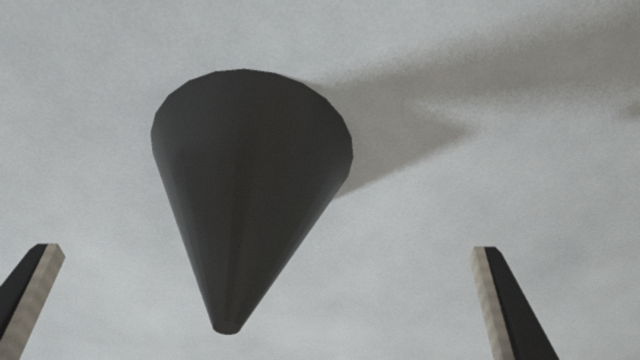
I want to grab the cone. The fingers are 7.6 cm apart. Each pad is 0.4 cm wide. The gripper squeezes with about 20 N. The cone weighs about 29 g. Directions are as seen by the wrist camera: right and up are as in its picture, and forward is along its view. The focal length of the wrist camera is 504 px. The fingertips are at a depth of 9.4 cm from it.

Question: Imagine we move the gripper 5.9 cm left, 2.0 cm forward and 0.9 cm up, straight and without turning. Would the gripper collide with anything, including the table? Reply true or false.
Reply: true
